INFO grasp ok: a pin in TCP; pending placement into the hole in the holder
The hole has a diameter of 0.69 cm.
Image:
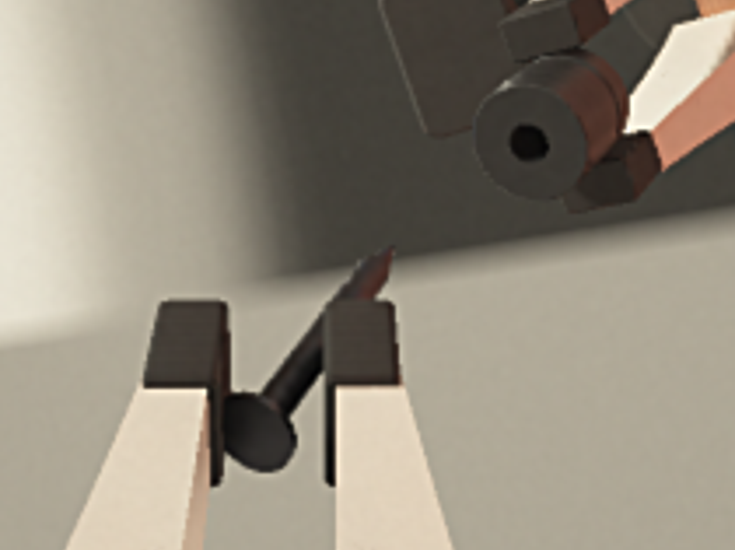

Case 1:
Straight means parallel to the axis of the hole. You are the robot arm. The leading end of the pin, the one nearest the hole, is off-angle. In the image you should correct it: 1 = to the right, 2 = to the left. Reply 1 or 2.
1

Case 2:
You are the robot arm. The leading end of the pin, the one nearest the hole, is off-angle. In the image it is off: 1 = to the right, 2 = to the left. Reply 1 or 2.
2

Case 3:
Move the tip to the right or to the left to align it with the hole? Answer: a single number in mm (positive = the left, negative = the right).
-0.8

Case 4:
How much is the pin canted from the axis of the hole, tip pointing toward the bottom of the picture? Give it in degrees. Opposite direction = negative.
-6

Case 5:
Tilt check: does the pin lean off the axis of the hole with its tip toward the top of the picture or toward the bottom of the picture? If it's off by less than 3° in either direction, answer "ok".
up

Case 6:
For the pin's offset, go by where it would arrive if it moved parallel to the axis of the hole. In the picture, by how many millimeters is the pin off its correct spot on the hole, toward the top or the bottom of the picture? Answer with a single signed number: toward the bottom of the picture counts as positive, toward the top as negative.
-2.3 mm

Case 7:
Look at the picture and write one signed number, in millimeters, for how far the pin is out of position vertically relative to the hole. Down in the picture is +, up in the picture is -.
-2.3 mm

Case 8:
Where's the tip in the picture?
[391, 247]

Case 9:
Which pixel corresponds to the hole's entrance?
[528, 143]

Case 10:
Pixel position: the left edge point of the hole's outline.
[509, 140]

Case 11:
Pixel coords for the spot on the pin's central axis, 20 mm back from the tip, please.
[330, 329]

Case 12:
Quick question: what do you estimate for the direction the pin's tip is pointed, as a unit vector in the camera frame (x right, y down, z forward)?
[0.39, -0.36, 0.85]

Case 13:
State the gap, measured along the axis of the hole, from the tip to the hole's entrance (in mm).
48.8 mm

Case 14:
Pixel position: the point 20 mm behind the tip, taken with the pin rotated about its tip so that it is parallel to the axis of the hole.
[318, 312]

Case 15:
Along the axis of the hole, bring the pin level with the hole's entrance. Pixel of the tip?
[524, 129]

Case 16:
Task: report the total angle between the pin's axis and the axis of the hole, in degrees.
7°
